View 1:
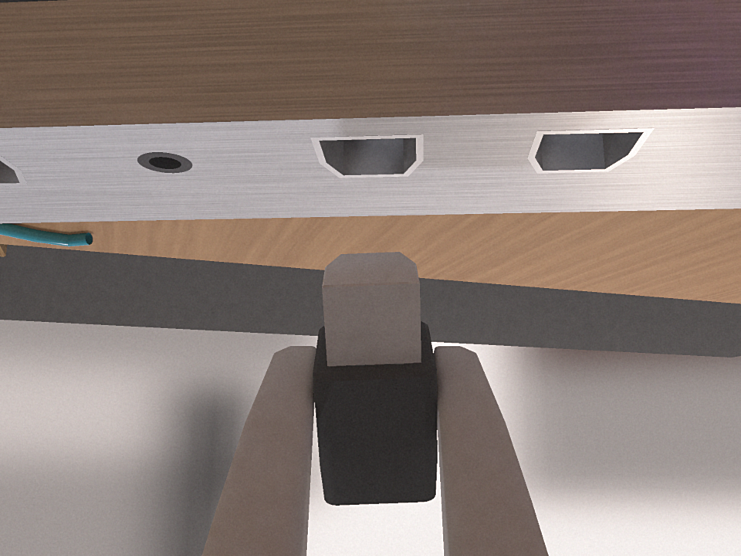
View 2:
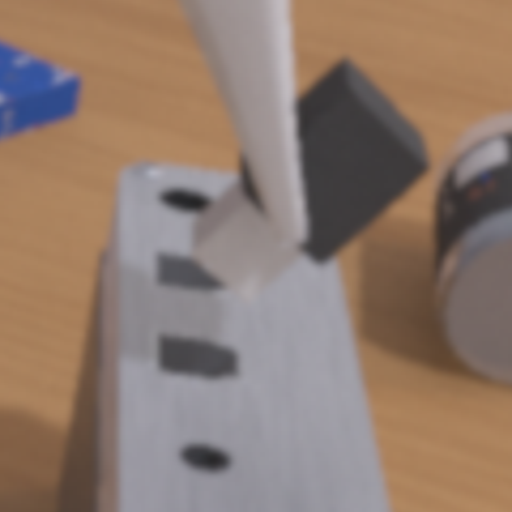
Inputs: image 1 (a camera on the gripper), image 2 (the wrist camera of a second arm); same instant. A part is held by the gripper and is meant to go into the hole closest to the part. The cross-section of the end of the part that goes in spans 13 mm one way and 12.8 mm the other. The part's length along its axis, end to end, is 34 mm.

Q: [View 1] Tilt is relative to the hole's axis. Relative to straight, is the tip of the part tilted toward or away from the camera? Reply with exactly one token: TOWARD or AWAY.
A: TOWARD

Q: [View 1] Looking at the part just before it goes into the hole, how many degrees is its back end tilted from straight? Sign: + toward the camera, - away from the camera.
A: -35°

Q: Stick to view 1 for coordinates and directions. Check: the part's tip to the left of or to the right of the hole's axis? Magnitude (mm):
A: 0.0 mm

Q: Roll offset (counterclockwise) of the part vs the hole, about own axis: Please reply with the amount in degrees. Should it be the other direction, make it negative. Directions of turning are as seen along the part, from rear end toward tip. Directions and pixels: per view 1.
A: -4

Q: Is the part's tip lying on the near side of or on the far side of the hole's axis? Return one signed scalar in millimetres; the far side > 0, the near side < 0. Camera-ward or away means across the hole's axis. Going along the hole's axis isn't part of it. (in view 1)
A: 0.0
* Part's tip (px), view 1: [370, 267]
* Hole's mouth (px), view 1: [370, 157]
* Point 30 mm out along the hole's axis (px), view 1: [370, 362]
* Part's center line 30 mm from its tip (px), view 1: [378, 447]
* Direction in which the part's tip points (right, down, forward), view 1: [-0.04, -0.93, -0.36]
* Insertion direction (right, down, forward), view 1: [0.00, -0.97, 0.24]
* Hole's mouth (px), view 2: [198, 358]
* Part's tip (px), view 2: [219, 264]
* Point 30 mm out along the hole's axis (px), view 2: [237, 184]
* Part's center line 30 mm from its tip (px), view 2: [368, 128]
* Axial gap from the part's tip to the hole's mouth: 16.6 mm
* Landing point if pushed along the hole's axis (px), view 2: [198, 358]
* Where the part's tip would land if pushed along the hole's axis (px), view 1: [370, 157]
